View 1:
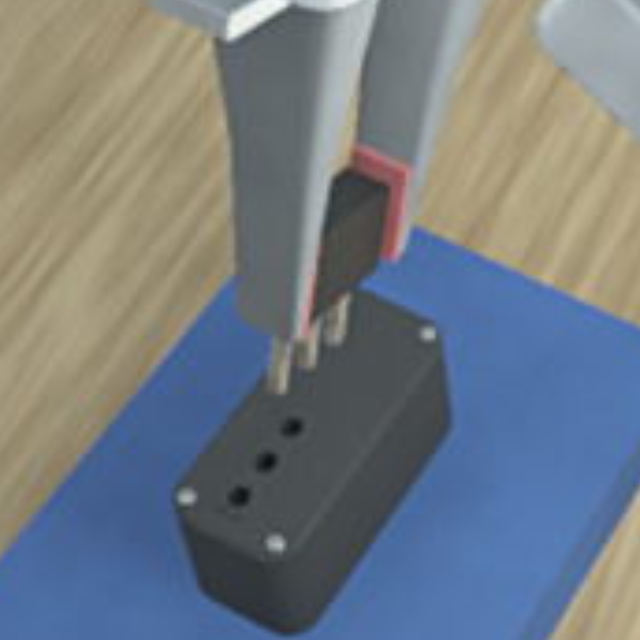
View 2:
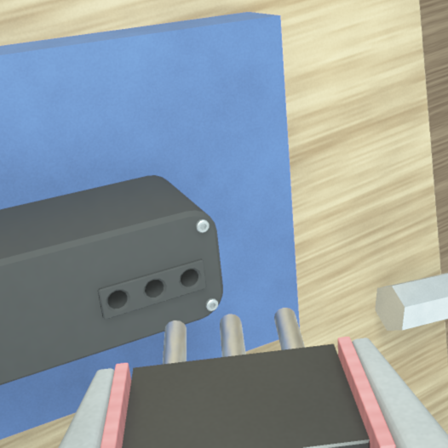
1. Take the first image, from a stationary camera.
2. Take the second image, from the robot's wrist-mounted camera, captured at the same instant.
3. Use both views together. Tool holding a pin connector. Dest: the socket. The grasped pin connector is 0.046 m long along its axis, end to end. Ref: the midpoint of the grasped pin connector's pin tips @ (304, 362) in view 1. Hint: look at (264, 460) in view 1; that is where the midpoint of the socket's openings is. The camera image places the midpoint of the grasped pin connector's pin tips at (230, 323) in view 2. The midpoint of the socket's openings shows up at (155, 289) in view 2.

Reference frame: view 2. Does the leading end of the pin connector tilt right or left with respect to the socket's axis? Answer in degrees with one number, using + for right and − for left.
21
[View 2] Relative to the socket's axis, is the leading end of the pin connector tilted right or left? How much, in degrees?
Right, 21°
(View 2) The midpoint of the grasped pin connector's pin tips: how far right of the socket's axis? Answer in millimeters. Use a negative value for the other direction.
-2
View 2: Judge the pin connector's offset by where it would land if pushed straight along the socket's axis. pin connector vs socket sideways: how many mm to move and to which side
2 mm, right
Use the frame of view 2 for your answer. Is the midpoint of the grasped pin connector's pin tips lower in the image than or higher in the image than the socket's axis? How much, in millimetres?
Higher, 22 mm
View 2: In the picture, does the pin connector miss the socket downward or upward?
It misses upward in the picture.
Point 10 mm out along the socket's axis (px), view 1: (259, 440)
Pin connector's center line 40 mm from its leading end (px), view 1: (323, 230)
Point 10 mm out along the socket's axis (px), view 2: (165, 303)
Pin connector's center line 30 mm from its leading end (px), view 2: (240, 416)
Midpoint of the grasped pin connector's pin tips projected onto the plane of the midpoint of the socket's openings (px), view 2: (145, 226)
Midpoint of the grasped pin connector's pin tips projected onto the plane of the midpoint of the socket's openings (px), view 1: (332, 494)
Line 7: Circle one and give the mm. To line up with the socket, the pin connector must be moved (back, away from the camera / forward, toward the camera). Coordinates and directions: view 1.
Back, away from the camera, 16 mm
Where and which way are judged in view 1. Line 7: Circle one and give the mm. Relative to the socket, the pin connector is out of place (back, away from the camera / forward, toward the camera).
Forward, toward the camera, 16 mm
